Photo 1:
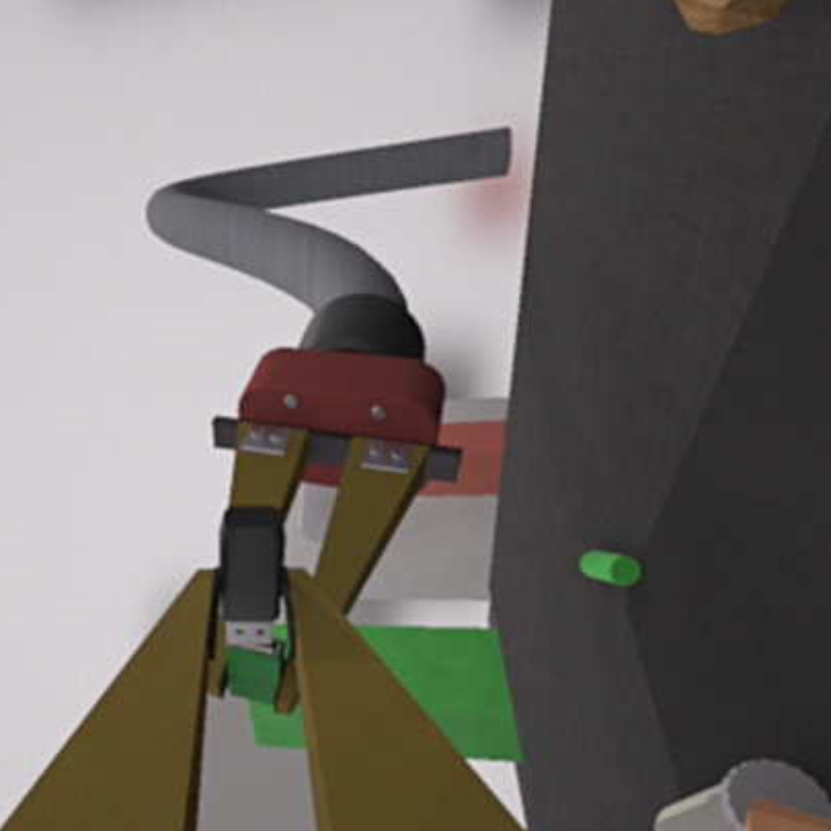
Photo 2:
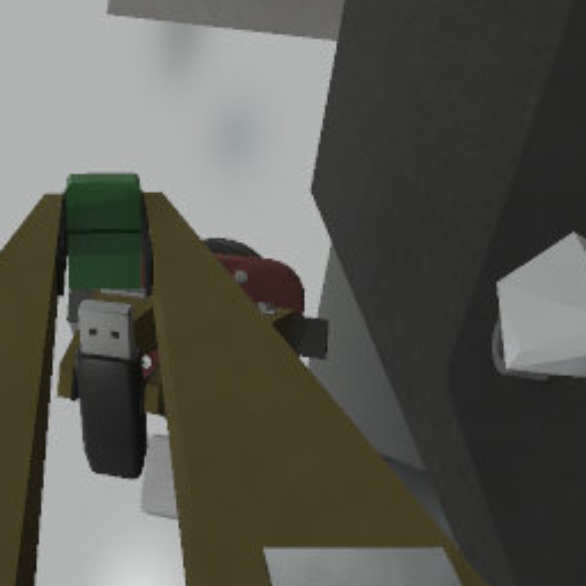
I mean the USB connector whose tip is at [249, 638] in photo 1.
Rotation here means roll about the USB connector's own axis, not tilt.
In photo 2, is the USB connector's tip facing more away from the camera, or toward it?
toward
